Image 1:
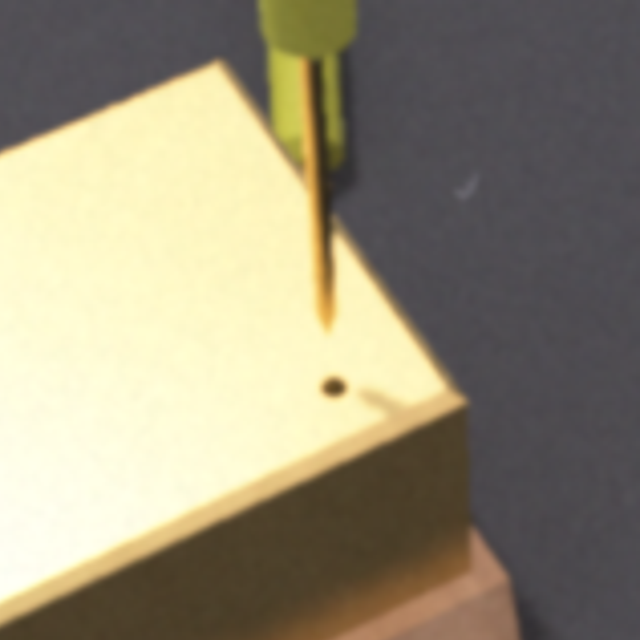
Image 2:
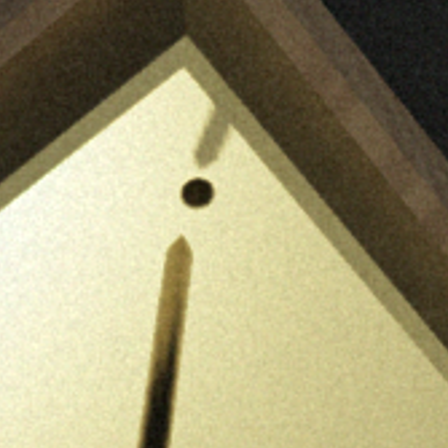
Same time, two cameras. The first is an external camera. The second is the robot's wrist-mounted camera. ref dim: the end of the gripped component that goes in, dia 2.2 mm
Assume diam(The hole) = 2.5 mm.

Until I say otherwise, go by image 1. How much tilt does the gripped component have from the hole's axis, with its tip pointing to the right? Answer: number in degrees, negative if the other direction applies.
-1
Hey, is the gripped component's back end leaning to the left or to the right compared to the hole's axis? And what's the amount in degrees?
Right, 1°
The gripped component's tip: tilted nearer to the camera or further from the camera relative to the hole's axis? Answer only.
Nearer
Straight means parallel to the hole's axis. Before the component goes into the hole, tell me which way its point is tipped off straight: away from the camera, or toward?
Toward
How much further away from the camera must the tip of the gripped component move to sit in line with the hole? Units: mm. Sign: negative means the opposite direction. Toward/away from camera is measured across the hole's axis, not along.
-1.5
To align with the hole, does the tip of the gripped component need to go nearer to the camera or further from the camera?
Nearer
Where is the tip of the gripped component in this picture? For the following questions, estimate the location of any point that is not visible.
(327, 334)
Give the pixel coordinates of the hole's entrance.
(334, 386)
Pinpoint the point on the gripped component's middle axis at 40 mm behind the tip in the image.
(309, 25)
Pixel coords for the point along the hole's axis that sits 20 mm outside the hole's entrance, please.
(322, 259)
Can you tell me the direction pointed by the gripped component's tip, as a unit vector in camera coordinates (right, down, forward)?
[-0.07, 0.60, 0.80]
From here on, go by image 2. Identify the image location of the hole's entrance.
(197, 193)
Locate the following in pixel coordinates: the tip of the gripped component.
(182, 235)
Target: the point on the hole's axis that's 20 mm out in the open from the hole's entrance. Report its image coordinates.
(206, 316)
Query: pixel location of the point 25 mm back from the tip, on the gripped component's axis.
(158, 409)
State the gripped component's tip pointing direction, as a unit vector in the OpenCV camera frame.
[0.17, -0.60, 0.78]
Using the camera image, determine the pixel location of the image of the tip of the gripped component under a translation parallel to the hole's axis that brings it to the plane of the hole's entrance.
(180, 199)
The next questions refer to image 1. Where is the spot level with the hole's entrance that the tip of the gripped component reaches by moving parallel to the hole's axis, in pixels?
(331, 374)
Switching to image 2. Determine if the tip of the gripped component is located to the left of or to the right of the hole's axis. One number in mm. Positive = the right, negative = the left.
-1.5
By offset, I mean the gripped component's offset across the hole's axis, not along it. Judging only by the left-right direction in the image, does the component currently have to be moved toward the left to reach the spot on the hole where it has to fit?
No
